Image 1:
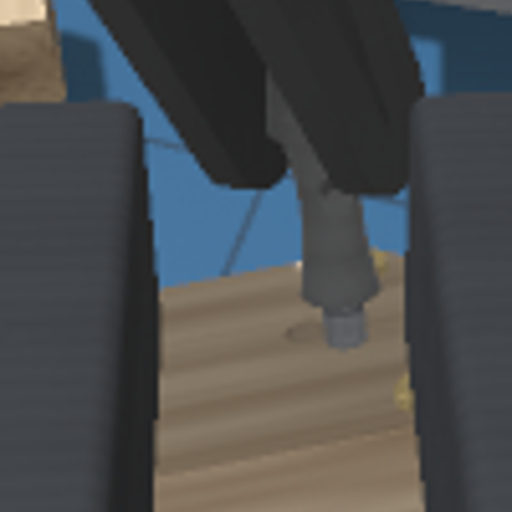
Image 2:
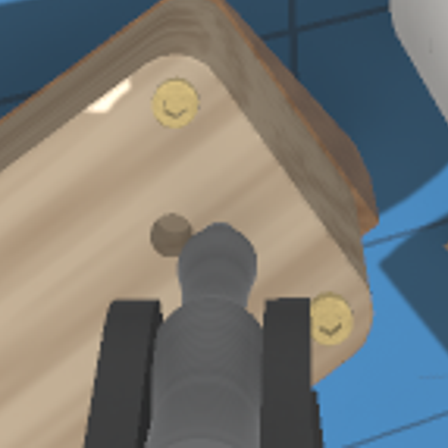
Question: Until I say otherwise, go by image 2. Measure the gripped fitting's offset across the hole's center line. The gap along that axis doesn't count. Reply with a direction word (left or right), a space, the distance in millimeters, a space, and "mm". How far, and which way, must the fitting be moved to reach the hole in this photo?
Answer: left 6 mm
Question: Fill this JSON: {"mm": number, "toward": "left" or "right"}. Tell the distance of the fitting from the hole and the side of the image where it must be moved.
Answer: {"mm": 6, "toward": "left"}
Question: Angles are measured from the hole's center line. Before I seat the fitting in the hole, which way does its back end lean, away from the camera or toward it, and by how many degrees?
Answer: Toward the camera, by 2 degrees.
